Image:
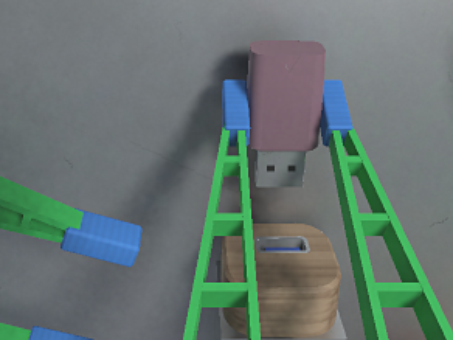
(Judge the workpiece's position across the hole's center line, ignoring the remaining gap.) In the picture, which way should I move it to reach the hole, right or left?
right
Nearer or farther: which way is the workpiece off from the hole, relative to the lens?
Nearer
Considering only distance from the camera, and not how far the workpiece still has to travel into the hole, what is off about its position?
It is too close to the camera
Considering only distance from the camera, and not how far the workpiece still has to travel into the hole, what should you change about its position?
Move it farther from the camera
